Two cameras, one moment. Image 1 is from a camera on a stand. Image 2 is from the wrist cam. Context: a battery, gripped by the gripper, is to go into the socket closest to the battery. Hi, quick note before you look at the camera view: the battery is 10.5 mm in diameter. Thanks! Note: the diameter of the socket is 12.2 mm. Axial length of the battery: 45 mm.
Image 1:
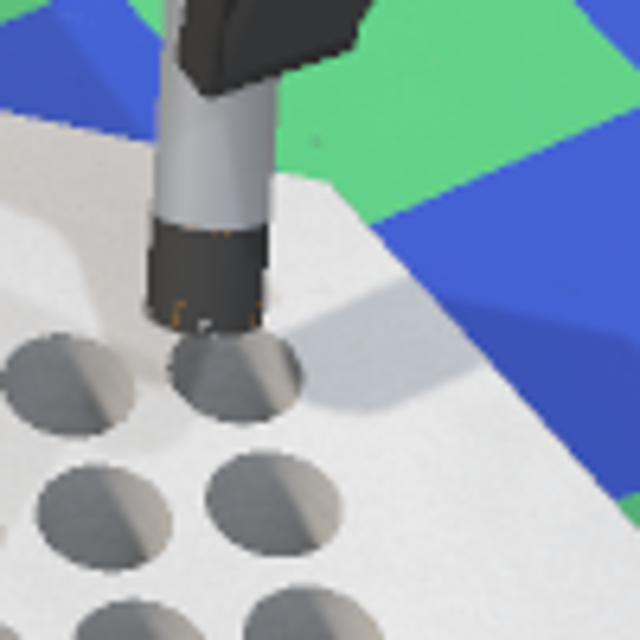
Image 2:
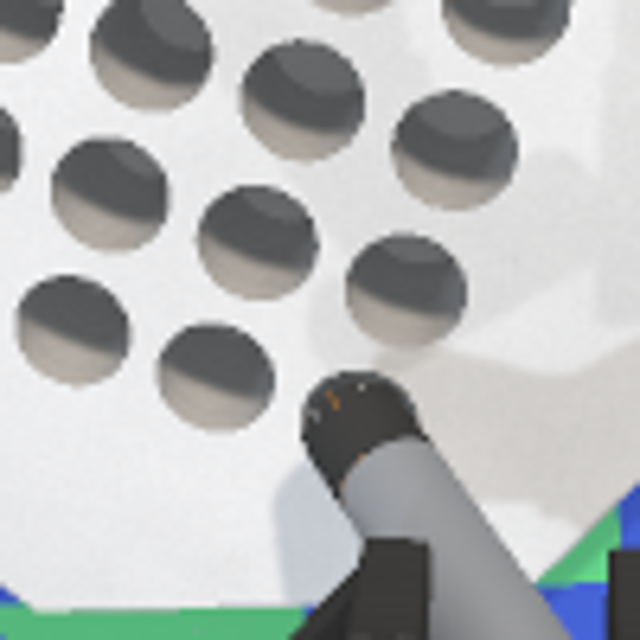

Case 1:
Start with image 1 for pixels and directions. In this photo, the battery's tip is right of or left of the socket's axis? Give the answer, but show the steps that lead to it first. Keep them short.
Tip at (203, 320), socket at (235, 372)
Gap along the axis ≈ 9.2 mm
Pushed straight in, it lands at (190, 387)
Its miss has a component of 41.2 px left
Scale that way ≈ 11.27 px/mm
Offset = 41.2 / 11.27 = 3.7 mm
So: Left
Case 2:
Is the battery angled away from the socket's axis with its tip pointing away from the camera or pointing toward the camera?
Toward
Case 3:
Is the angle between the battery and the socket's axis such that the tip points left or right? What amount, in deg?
Right, 7°
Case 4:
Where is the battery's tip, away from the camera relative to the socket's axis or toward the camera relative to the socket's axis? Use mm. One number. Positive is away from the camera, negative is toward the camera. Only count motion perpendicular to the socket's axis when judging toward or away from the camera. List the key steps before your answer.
Image 1: tip at (203, 320), socket at (235, 372)
Image 2: tip at (351, 422), socket at (359, 424)
Let g be the gap along the axis, d the offset away from image 1's camera, and s the offset to the right in image 1
s ≈ -3.7 mm
In image 1 it looks 3.9 mm out along the axis: 0.66 g + 0.75 d = 3.9
In image 2 it looks -0.9 mm across the axis (right is positive): 0.89 d - 0.46 s = -0.9
Solving: g = 9.2 mm, d = -2.9 mm
So: -2.9
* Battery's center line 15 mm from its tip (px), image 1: (214, 159)
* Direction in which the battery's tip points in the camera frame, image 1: [-0.03, 0.97, 0.25]
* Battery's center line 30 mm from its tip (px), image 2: (486, 623)
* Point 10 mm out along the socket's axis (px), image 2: (350, 468)
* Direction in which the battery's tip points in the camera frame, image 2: [-0.43, -0.52, 0.74]
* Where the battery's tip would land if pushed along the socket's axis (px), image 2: (359, 383)
